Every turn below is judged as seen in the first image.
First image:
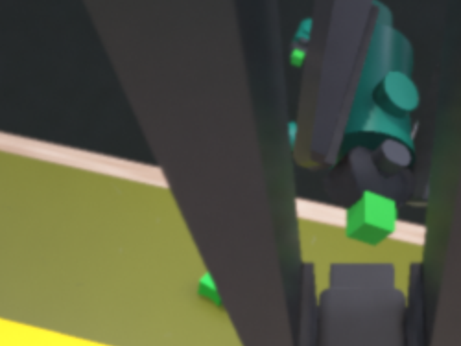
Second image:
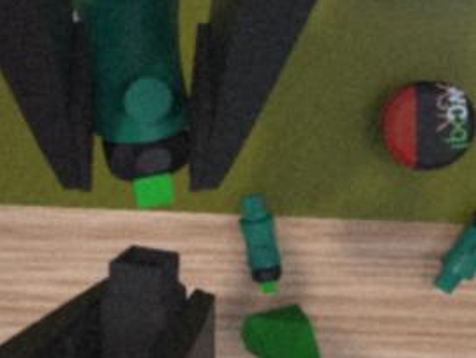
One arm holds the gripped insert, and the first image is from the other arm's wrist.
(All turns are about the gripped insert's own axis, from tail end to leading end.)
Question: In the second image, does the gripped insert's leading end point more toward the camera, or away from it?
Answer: Away
